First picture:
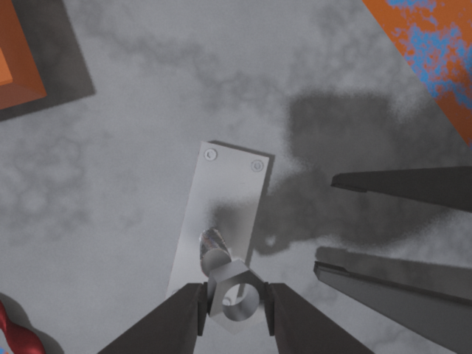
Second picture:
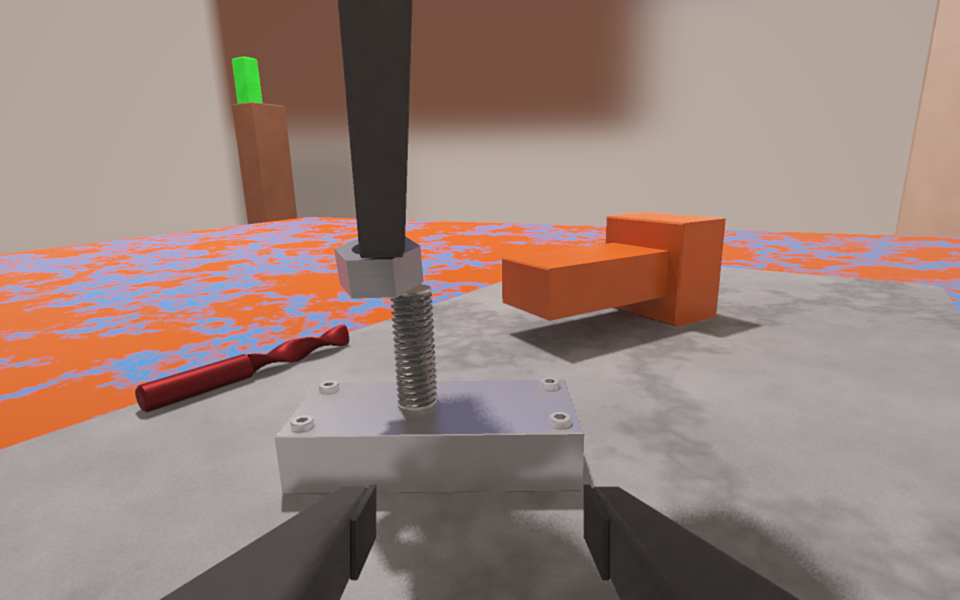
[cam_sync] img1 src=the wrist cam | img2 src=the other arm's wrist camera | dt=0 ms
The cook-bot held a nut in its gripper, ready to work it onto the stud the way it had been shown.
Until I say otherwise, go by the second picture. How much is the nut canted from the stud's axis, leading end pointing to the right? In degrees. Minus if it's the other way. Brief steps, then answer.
Leading end at [381, 284]
10 mm back along its center line: [377, 247]
If it were straight, that would be at [378, 246]
The difference has a component of 1.6 px to the left
At about 3.97 px/mm, that's 1.6 / 3.97 = 0.4 mm
Its rear end leans asin(0.4 / 10) = 2° that way, so its leading end points to the right
=> 2

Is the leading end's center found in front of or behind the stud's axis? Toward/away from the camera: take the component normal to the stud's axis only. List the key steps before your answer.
The second picture: leading end at [381, 284], stud at [410, 288]
The first picture: leading end at [232, 288], stud at [216, 264]
Let g be the gap along the axis, d the offset away from the second picture's camera, and s the offset to the right in the second picture
s ≈ -7.7 mm
In the second picture it looks 1.5 mm out along the axis: 0.98 g + 0.22 d + 0.01 s = 1.5
In the first picture it looks 3.6 mm across the axis (right is positive): -0.97 d + 0.25 s = 3.6
Solving: g = 2.9 mm, d = -5.7 mm
=> In front

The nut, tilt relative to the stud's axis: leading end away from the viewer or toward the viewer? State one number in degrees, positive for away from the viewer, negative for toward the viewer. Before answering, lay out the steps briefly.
Leading end at [381, 284]
10 mm back along its center line: [377, 247]
If it were straight, that would be at [378, 246]
The difference has a component of 0.9 px toward the viewer
At about 0.56 px/mm, that's 0.9 / 0.56 = 1.6 mm
Its rear end leans asin(1.6 / 10) = 9° that way, so its leading end points away from the viewer
=> 9
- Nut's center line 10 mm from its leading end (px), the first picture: [240, 302]
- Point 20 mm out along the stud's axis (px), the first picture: [221, 287]
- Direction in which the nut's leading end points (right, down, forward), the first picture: [-0.30, -0.09, 0.95]
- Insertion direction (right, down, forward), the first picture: [-0.14, -0.04, 0.99]
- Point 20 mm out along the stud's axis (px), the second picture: [406, 215]
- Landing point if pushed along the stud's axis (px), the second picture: [382, 294]
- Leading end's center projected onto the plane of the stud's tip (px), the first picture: [231, 284]
